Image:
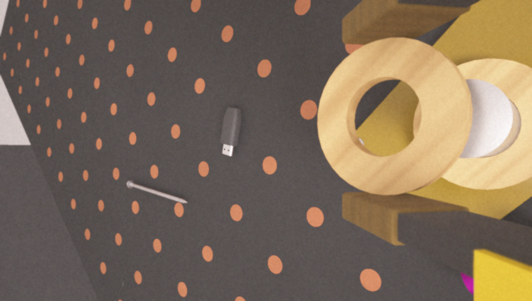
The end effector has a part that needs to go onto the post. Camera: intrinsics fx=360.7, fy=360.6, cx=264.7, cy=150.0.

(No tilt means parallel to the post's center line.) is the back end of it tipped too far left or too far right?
left

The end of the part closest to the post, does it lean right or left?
It leans right.

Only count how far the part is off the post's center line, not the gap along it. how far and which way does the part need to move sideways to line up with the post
21 mm right

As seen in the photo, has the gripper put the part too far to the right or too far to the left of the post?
It has put it too far to the left.
